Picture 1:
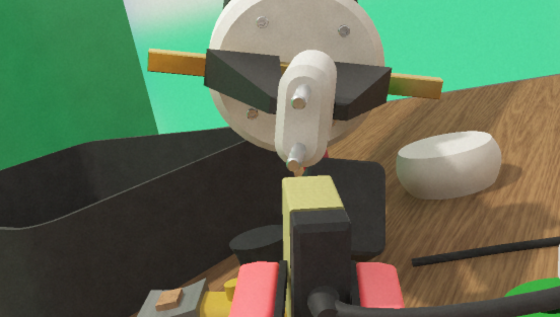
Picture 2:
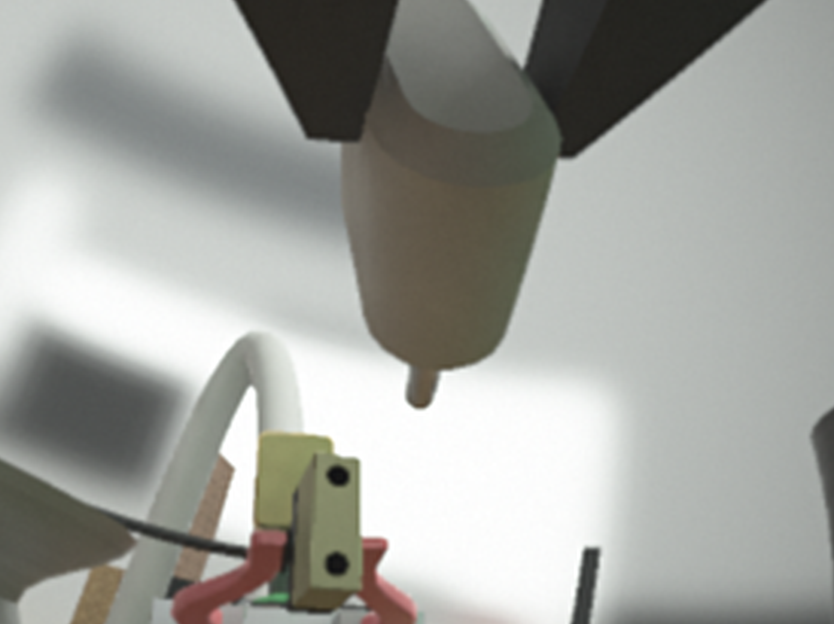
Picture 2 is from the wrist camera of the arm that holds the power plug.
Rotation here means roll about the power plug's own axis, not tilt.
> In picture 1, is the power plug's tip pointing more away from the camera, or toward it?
Toward
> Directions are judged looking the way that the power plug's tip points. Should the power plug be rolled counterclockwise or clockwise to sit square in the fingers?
Counterclockwise
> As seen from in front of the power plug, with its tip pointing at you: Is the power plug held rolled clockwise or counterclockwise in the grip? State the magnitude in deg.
2° counterclockwise
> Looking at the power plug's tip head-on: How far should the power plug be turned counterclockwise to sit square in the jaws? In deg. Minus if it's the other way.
-2
